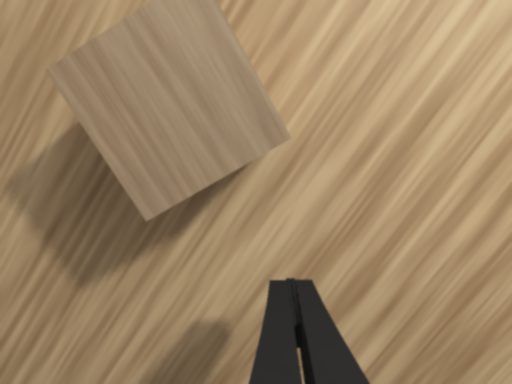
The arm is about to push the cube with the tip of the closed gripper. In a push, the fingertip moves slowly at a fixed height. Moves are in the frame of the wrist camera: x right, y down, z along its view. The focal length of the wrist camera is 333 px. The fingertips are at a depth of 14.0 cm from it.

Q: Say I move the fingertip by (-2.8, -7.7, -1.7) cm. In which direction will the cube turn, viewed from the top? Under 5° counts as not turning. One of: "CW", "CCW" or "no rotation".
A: CCW
